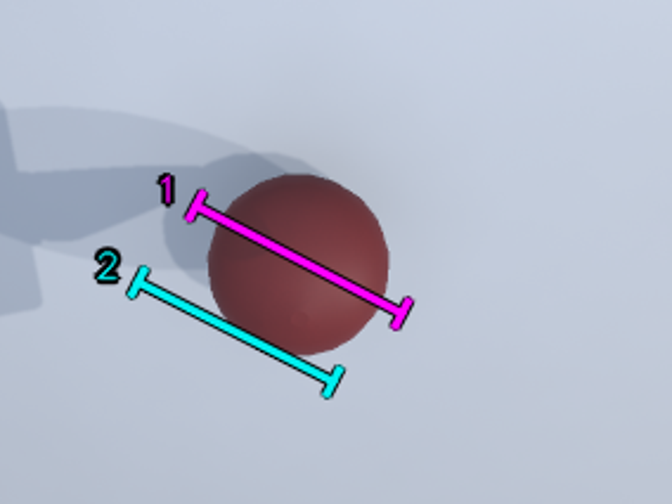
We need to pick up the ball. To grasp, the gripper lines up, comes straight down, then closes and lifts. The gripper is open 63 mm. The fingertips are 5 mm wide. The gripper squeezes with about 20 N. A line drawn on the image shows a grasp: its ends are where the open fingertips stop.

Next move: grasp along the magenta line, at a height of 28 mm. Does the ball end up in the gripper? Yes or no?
Yes
